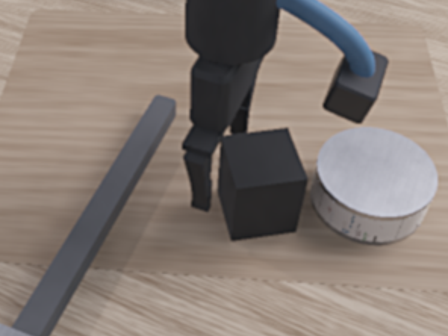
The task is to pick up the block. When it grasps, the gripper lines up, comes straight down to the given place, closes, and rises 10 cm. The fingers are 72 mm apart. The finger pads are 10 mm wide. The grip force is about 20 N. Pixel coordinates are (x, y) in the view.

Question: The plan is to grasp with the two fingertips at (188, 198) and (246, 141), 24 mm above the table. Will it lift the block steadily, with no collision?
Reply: No.
